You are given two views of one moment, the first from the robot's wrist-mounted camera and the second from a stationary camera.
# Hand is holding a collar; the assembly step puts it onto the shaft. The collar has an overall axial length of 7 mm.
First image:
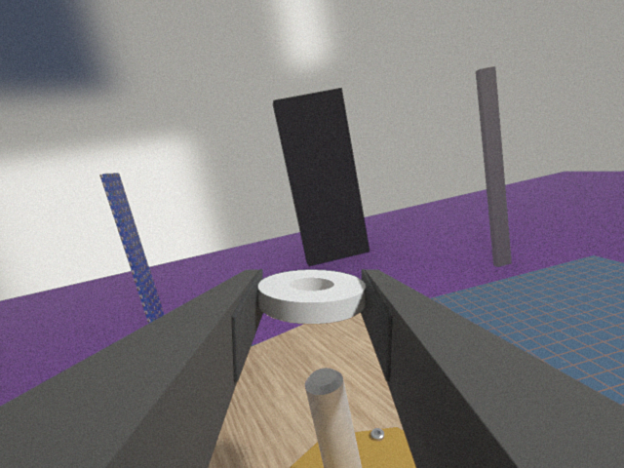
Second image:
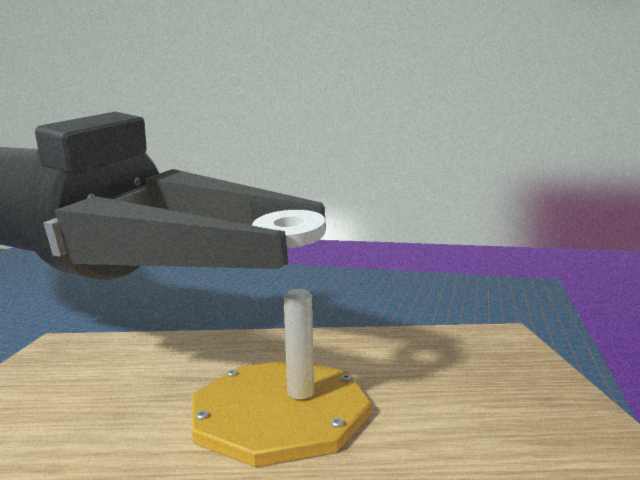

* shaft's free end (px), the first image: (322, 376)
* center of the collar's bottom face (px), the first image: (311, 302)
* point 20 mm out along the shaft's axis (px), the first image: (311, 325)
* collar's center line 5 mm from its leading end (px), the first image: (311, 288)
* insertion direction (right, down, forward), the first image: [0.20, 0.96, 0.21]
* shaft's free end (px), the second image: (297, 291)
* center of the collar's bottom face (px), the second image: (289, 234)
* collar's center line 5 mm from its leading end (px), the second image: (288, 224)
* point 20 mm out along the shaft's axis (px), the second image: (296, 252)
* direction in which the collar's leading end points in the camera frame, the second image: [0.06, 0.92, 0.38]
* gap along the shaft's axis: 29.3 mm
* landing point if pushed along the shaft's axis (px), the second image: (291, 292)
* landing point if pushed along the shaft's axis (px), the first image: (328, 379)
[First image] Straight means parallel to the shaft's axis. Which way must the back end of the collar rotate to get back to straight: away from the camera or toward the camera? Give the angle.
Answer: Toward the camera, 2°
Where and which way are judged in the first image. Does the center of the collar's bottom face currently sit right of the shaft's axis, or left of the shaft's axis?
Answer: right
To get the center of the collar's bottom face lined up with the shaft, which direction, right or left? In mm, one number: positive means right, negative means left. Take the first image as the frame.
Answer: -1.7
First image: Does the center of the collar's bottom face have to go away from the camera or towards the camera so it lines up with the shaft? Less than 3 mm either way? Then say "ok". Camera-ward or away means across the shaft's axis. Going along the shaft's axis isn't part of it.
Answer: ok
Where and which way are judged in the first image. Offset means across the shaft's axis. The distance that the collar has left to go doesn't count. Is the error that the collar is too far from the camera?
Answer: No
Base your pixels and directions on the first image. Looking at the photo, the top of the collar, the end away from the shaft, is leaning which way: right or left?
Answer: right
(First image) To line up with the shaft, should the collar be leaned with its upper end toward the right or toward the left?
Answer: Its upper end should be leaned toward the left.
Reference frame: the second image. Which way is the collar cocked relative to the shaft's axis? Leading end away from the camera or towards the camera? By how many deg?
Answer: 12° away
